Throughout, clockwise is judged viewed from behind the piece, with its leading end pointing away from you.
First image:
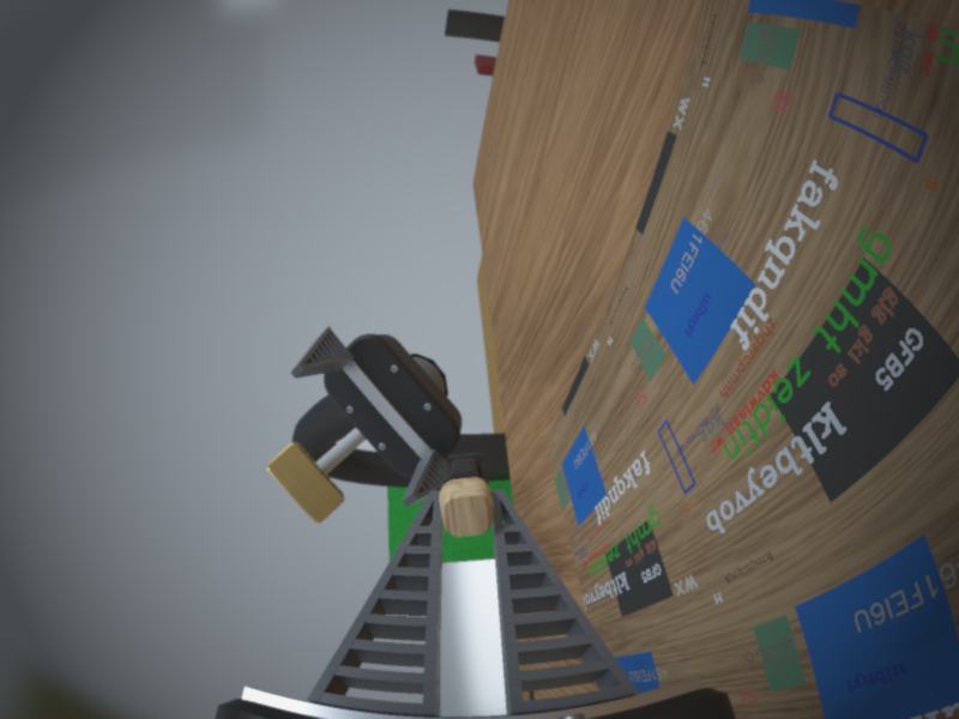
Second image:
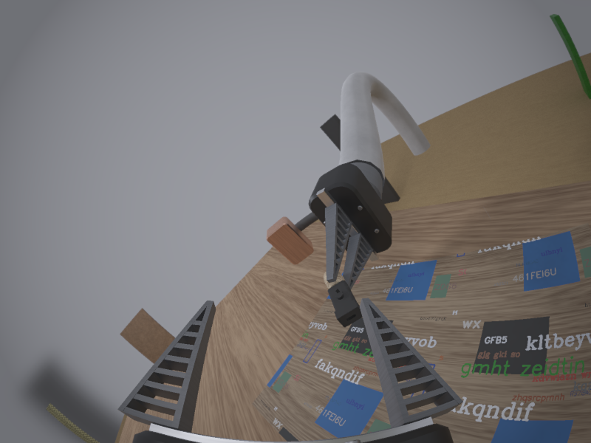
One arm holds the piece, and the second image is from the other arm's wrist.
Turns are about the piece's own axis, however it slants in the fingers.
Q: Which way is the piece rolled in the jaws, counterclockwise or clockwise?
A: counterclockwise

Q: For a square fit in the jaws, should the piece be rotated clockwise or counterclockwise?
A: clockwise

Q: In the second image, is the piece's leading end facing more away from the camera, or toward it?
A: toward

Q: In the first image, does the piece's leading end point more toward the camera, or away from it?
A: away
